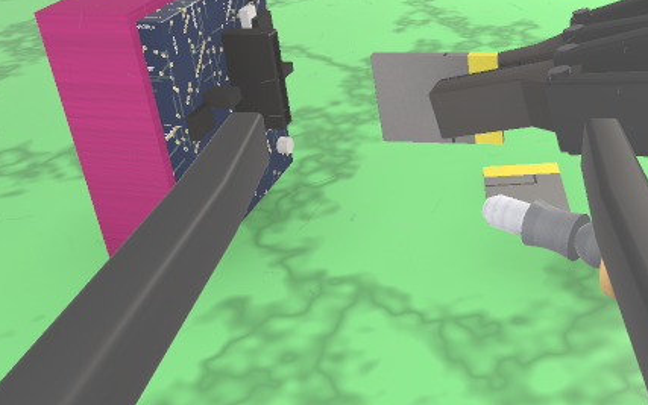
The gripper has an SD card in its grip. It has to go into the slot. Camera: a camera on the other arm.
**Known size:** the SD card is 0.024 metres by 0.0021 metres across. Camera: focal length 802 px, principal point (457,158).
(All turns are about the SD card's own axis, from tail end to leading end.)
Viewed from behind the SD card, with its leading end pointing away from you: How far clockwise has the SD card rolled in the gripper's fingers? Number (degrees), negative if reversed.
-4
